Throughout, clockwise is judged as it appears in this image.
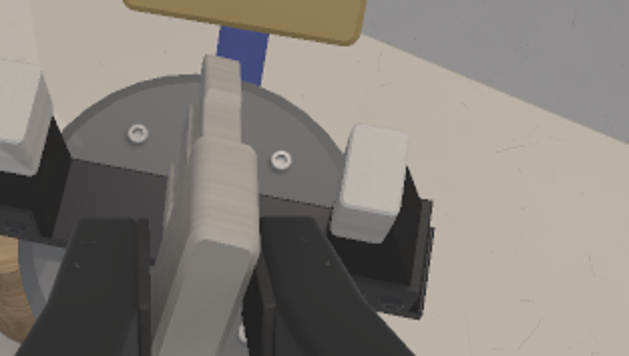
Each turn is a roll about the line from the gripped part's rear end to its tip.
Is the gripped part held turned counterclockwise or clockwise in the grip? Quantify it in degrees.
14° clockwise
